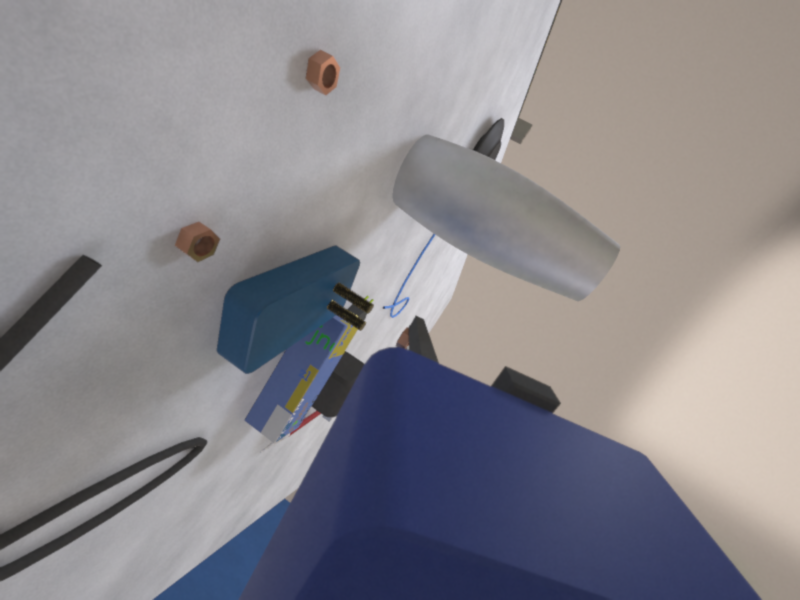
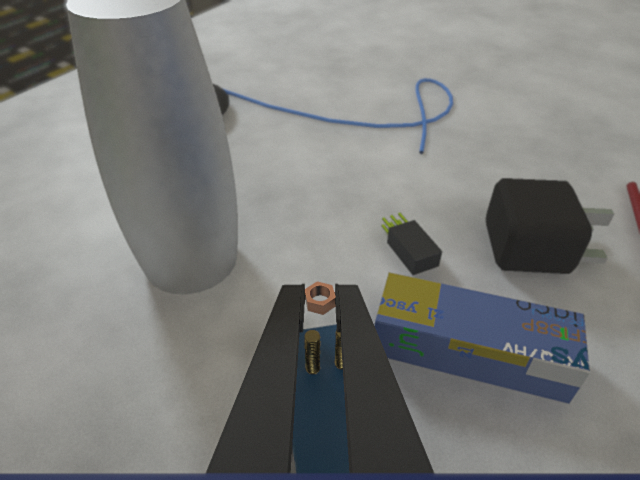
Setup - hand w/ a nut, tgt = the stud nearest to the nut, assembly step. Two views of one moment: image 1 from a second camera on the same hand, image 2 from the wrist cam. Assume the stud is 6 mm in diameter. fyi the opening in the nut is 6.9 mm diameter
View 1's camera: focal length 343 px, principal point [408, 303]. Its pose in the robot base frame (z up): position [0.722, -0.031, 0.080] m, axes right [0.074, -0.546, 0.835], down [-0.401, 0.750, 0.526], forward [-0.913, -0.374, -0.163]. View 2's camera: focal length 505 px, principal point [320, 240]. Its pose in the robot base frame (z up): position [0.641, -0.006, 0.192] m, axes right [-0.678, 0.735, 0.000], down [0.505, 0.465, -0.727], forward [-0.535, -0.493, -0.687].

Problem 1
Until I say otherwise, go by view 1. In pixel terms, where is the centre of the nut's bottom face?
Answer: [400, 336]
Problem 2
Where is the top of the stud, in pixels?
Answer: [370, 309]
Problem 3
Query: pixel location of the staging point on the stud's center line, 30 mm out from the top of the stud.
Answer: [420, 341]
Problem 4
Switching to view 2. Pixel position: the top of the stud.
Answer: [312, 335]
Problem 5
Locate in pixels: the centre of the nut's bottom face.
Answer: [320, 303]
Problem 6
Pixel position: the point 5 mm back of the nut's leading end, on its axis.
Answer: [320, 293]
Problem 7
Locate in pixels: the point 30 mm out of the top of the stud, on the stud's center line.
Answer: [311, 281]
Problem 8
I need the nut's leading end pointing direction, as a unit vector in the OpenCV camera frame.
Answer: [0.01, 0.74, 0.67]
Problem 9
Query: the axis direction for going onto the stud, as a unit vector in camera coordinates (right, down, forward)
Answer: [0.00, 0.73, 0.69]
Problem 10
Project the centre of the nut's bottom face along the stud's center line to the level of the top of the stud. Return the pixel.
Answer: [320, 338]
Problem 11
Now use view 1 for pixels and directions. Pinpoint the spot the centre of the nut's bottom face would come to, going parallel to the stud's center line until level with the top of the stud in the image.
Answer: [367, 314]
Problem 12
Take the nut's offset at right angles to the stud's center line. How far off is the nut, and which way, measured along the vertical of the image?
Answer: 3.2 mm toward the bottom
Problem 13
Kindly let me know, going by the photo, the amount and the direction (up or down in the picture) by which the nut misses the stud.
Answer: Down, 3.2 mm
